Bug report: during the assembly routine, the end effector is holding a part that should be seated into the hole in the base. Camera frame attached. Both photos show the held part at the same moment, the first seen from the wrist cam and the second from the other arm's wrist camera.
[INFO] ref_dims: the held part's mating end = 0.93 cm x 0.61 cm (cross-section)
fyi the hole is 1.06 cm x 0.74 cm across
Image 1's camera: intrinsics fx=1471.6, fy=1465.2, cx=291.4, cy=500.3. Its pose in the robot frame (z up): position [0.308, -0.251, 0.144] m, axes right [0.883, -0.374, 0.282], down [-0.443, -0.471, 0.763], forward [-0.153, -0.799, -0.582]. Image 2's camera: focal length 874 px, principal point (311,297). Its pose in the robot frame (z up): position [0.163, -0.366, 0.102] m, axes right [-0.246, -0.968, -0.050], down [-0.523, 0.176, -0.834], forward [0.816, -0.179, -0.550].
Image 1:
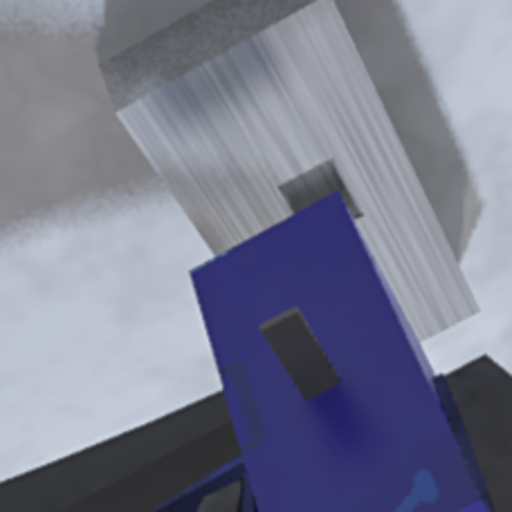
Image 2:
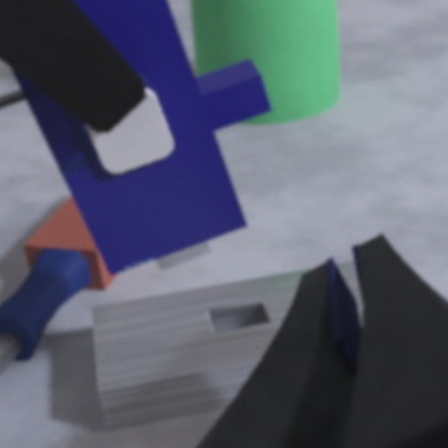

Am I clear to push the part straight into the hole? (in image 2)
No. Swing the part's back end 12° right, pivoting on its tip. Move the part 8.2 mm right and 6.2 mm away from the camera. Then slide it straight in.
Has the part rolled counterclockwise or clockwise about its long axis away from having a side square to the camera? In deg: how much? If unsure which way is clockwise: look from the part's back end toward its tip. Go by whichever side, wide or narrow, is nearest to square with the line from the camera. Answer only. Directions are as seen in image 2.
clockwise, 4°
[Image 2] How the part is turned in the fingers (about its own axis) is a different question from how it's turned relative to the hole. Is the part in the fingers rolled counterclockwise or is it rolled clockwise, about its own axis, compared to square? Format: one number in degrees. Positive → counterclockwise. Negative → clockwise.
0
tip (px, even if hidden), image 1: (297,280)
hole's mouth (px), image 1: (320,202)
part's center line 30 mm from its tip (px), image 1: (360,441)
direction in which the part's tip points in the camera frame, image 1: [-0.21, -0.64, 0.74]
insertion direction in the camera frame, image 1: [-0.28, -0.76, 0.58]
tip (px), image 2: (184,253)
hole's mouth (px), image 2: (238,315)
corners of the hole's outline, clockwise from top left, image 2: (208,310), (262,300), (270,321), (214,331)
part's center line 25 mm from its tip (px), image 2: (130,122)
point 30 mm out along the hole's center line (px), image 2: (222,170)
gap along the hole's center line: 18.4 mm
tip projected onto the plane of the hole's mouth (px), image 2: (197,340)
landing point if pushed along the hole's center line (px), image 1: (254,178)
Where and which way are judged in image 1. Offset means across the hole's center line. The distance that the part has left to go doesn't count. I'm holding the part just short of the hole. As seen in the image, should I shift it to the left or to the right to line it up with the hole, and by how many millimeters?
To the right, 6.2 mm
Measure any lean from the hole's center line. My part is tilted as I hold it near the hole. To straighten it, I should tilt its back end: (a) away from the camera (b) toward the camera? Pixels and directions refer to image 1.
a
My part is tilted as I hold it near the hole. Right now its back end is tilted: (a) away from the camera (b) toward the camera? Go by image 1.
b
